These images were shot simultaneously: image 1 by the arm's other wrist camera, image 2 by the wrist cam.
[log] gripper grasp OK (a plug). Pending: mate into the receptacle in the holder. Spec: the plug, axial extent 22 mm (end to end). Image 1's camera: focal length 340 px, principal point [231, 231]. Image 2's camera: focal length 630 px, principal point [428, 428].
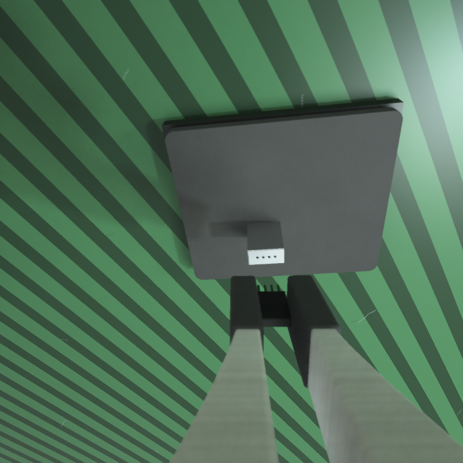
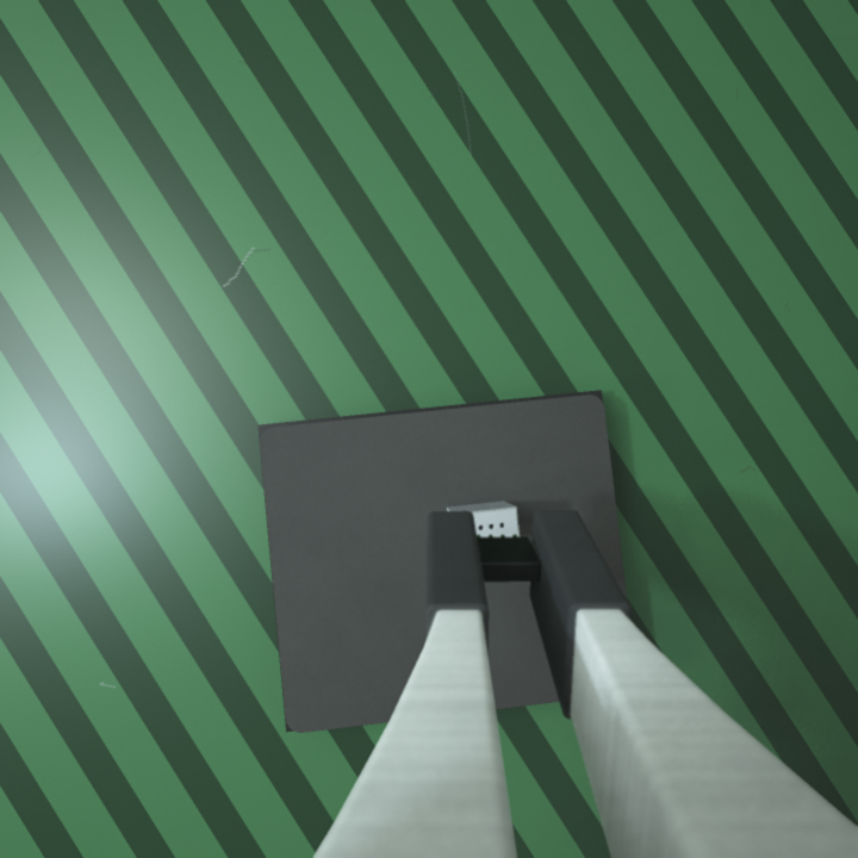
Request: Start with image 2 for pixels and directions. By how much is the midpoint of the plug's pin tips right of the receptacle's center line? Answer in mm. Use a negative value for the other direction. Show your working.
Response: Tip at [496, 536], receptacle at [486, 527]
Gap along the axis ≈ 17.6 mm
Pushed straight in, it lands at [486, 527]
Its miss has a component of 0.1 px left
Scale that way ≈ 4.17 px/mm
Offset = 0.1 / 4.17 = 0.0 mm
So: 0.0
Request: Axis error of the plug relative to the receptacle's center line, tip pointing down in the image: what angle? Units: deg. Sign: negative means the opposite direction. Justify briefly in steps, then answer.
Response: Tip at [496, 536]
20 mm back along its center line: [508, 568]
If it were straight, that would be at [512, 550]
The difference has a component of 18.9 px down in the image
At about 5.63 px/mm, that's 18.9 / 5.63 = 3.4 mm
Its back end leans asin(3.4 / 20) = 10° that way, so its tip points up in the image
So: -10
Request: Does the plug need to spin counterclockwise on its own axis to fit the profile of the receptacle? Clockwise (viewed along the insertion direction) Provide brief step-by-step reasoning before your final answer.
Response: Across its tip, its midline runs from [476, 536] to [516, 536]
Matched to the receptacle, that would run from [476, 538] to [516, 534]
So it's rolled about 5° clockwise
So: yes
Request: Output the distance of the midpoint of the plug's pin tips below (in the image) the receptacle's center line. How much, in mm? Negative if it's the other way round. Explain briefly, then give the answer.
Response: Tip at [496, 536], receptacle at [486, 527]
Gap along the axis ≈ 17.6 mm
Pushed straight in, it lands at [486, 527]
Its miss has a component of 0.3 px down in the image
Scale that way ≈ 4.21 px/mm
Offset = 0.3 / 4.21 = 0.1 mm
So: +0.1
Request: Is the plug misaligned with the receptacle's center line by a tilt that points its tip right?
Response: yes
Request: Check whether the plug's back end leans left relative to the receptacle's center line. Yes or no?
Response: yes
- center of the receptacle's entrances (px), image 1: [266, 257]
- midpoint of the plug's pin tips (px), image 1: [268, 285]
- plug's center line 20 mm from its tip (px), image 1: [273, 319]
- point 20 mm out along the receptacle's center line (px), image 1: [268, 290]
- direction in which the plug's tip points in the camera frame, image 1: [0.00, -0.42, 0.91]
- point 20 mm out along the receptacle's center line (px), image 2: [498, 537]
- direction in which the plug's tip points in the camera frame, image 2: [0.01, -0.12, 0.99]
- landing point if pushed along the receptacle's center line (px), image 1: [266, 257]
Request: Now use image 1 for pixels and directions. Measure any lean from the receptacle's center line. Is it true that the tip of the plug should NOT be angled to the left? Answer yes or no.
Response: yes
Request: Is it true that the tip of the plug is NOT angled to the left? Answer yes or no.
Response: no
